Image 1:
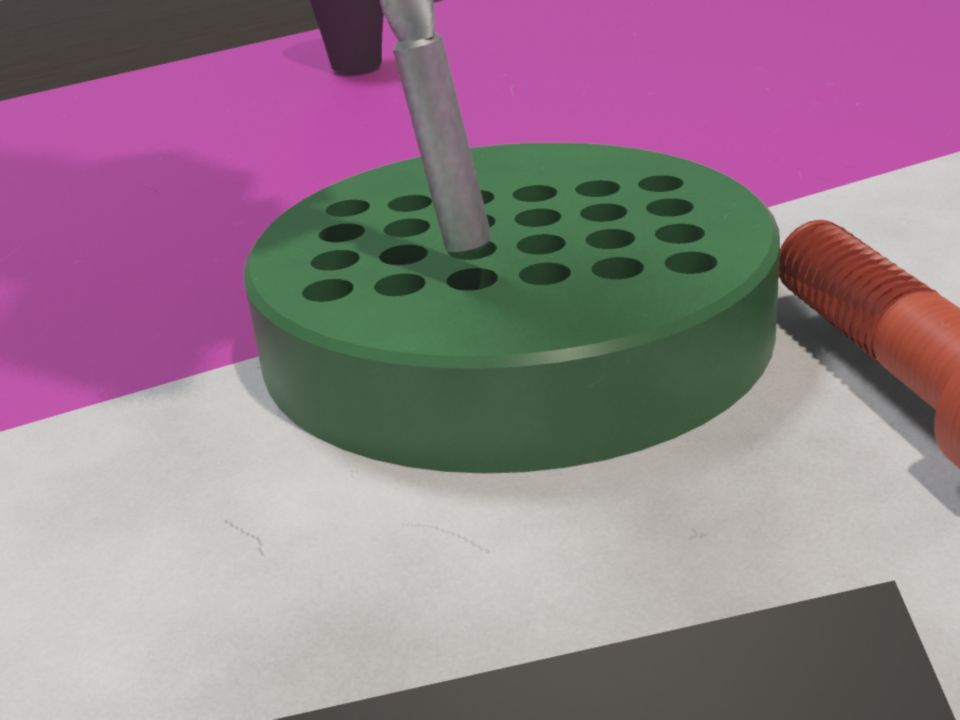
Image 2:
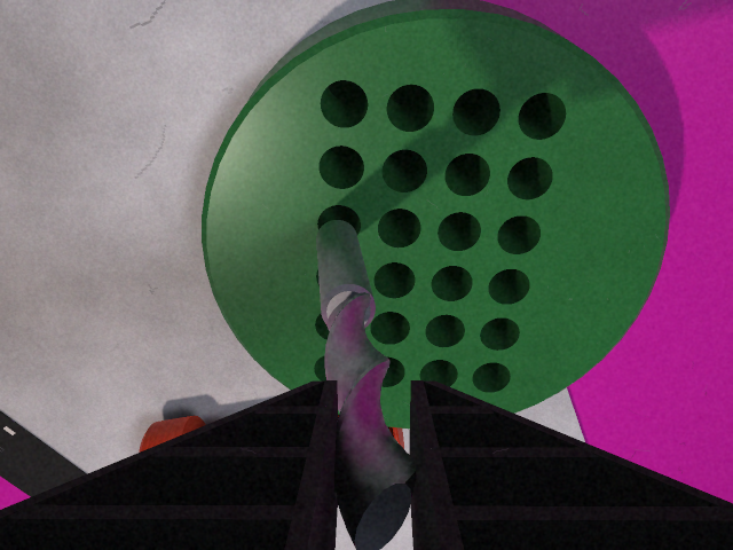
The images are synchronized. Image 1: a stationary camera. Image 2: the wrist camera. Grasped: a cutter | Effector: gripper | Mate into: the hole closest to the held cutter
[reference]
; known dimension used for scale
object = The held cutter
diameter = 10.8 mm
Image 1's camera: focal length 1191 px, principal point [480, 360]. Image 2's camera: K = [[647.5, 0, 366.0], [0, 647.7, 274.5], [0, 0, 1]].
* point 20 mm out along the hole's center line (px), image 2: [335, 259]
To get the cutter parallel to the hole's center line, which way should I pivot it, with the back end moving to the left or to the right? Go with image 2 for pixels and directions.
left
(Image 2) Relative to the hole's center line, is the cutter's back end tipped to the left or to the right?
right
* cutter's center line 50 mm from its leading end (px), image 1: [412, 23]
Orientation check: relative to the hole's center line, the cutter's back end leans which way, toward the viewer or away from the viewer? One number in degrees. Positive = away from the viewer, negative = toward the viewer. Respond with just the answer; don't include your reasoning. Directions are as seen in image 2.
-9
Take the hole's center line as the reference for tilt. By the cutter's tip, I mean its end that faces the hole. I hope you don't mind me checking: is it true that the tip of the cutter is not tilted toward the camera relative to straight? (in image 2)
Yes
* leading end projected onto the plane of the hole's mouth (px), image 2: [338, 225]
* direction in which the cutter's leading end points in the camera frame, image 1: [0.23, 0.89, 0.39]
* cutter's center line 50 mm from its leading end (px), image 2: [349, 318]
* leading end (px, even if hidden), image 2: [336, 238]
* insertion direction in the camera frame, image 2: [0.01, -0.49, 0.87]
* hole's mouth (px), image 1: [472, 279]
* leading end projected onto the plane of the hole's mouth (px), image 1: [472, 279]
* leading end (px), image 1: [469, 246]
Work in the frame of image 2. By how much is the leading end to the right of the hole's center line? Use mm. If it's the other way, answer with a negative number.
-0.3
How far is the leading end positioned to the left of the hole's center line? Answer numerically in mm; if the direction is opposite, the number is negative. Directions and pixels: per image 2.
+0.3
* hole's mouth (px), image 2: [339, 225]
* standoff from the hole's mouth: 8.1 mm
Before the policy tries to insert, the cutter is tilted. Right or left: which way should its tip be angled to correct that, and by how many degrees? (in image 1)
Left, 9 degrees
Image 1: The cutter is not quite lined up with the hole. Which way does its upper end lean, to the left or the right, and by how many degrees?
To the left, 9°
